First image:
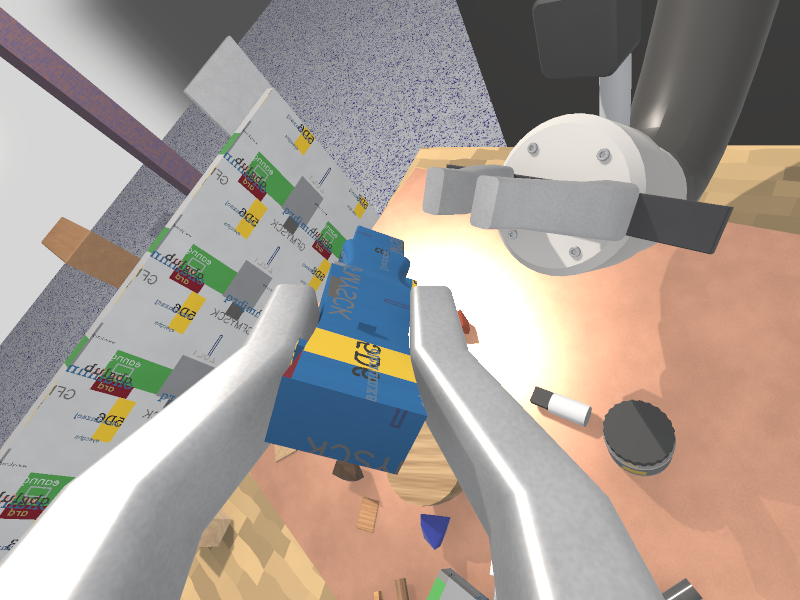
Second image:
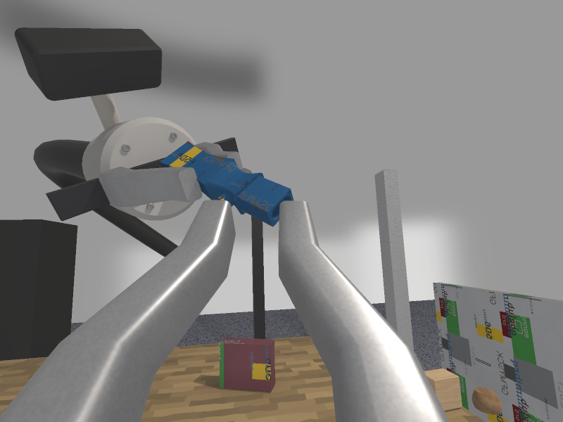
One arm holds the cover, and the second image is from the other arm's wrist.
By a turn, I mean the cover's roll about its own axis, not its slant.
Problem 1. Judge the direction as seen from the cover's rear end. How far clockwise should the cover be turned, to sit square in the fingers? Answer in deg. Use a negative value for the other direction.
-19.5
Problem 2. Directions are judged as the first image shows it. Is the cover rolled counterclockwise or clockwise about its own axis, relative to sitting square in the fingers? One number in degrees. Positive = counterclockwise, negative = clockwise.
-19.5
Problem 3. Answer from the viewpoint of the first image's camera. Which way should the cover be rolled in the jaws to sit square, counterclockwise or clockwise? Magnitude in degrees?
19.5° counterclockwise
